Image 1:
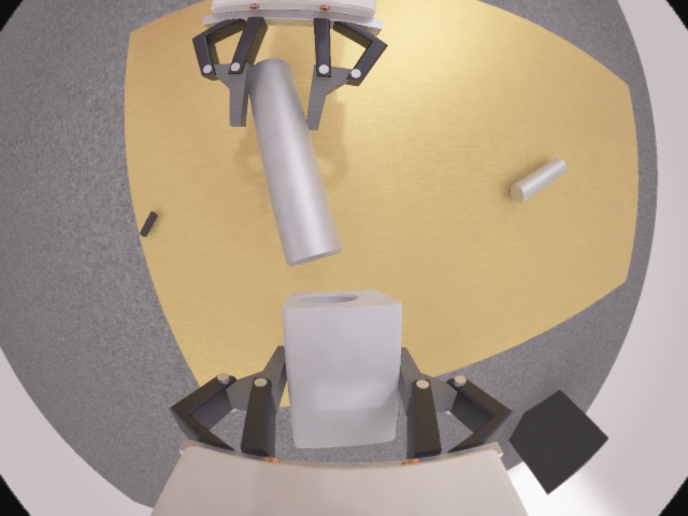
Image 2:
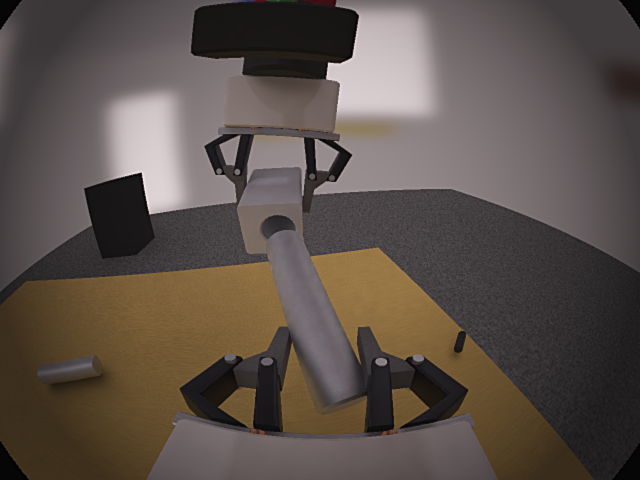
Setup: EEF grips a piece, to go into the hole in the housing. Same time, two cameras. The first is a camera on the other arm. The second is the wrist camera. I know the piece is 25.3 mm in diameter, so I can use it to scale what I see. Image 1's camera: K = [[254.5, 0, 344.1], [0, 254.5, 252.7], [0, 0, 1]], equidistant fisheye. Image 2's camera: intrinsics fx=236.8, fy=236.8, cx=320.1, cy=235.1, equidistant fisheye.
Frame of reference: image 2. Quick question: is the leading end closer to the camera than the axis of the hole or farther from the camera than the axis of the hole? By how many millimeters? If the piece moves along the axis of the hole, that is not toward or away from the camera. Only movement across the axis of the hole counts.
closer, 2.5 mm

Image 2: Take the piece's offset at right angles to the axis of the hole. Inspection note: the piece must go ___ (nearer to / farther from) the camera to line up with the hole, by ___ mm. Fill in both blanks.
Farther from, 2.5 mm

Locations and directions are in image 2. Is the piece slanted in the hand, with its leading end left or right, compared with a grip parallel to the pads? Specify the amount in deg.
left, 20 degrees

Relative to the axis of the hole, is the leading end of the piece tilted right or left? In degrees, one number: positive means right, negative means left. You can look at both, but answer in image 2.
-15

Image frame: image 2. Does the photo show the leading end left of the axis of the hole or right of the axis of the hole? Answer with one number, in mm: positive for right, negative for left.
4.7
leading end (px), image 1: (315, 259)
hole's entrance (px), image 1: (327, 297)
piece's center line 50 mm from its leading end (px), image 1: (288, 156)
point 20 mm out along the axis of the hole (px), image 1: (326, 252)
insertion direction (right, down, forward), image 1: [0.01, 1.00, -0.02]
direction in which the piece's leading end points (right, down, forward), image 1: [0.27, 0.96, -0.01]
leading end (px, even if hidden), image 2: (284, 243)
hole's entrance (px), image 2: (278, 230)
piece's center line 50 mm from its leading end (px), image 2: (305, 304)
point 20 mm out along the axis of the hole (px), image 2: (276, 248)
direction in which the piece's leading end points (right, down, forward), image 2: [-0.33, -0.61, 0.72]
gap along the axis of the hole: 17.0 mm
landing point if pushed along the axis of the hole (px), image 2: (285, 228)
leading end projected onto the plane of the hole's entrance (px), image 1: (316, 298)

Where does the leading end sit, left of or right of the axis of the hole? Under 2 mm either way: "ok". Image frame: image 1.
left
